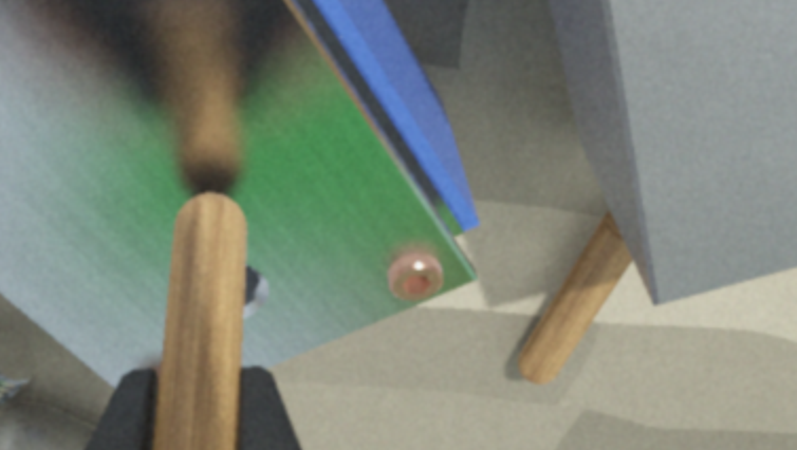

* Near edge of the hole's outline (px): (222, 265)
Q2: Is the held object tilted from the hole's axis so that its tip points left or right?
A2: Right
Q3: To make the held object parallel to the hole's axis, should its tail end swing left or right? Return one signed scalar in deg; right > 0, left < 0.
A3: 3.9
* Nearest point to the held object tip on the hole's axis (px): (223, 299)
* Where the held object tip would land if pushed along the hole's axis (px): (212, 194)
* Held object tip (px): (212, 202)
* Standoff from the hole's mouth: 1.1 mm
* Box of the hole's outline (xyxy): [184, 265, 260, 317]
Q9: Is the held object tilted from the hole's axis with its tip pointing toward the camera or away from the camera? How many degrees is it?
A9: Toward, 8.4°
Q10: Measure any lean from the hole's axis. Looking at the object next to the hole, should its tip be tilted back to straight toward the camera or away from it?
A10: Its tip should be tilted back away from the camera.
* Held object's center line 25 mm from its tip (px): (196, 430)
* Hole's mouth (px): (222, 292)
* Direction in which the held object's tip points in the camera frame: [0.01, -0.79, 0.62]
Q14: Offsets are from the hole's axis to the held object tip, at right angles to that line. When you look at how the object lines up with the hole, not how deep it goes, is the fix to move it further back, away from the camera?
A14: Yes
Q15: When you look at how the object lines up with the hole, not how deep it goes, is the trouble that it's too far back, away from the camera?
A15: No
